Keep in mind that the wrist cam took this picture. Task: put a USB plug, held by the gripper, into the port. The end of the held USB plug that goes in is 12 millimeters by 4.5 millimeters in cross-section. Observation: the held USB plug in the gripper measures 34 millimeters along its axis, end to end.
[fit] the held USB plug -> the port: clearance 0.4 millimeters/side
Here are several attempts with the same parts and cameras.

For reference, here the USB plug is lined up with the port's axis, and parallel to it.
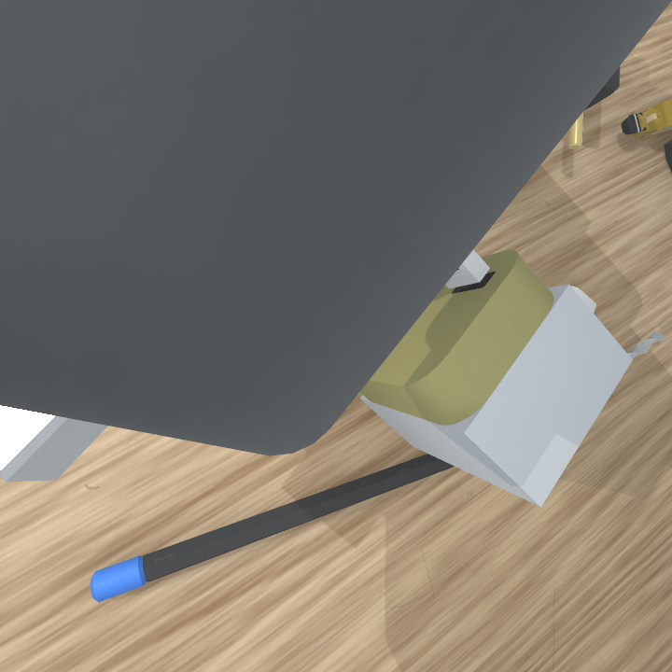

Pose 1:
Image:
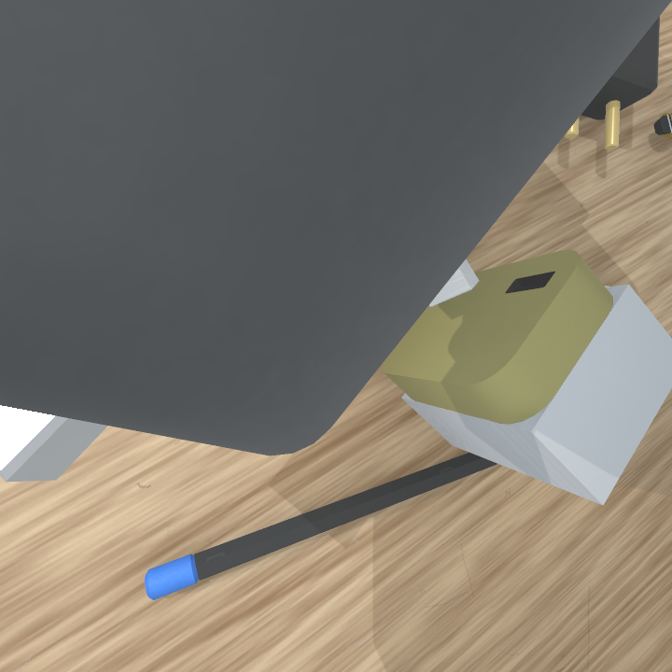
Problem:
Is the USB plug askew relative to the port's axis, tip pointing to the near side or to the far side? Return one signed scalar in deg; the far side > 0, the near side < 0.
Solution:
-10.1
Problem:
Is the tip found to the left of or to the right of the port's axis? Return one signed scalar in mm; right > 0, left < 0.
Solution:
-13.9
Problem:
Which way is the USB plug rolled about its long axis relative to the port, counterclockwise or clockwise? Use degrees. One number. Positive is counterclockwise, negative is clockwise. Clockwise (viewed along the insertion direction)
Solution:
22.9
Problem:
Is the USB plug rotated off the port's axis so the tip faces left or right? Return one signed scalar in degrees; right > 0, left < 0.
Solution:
-10.1
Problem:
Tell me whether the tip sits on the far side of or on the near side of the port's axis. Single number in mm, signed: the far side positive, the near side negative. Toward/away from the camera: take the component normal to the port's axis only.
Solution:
-6.0
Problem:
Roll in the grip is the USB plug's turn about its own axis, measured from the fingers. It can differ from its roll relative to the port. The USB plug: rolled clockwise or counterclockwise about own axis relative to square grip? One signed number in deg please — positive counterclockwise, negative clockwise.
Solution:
23.3
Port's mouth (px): (528, 282)
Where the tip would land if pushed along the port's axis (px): (486, 329)

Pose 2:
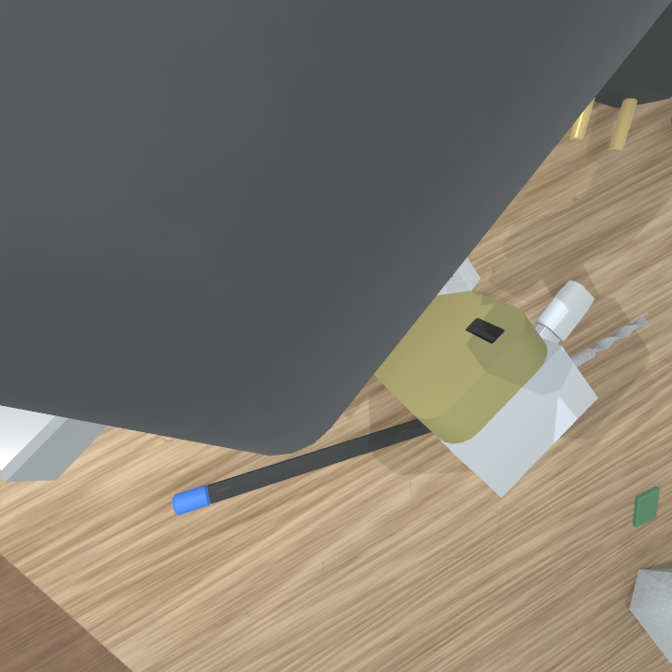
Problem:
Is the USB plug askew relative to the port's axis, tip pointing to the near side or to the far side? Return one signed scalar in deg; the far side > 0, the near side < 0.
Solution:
-7.8
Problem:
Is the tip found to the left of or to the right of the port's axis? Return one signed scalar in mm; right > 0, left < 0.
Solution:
1.4
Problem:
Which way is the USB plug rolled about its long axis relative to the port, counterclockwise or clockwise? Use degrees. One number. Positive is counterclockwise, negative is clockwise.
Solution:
21.0
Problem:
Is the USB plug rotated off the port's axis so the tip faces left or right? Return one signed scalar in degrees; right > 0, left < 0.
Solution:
-3.8
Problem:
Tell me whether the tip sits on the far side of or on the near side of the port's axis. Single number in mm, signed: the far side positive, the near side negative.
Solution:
-8.8
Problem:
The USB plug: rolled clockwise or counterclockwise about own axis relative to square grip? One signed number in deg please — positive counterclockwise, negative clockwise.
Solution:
7.2
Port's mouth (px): (484, 330)
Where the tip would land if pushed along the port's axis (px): (501, 343)
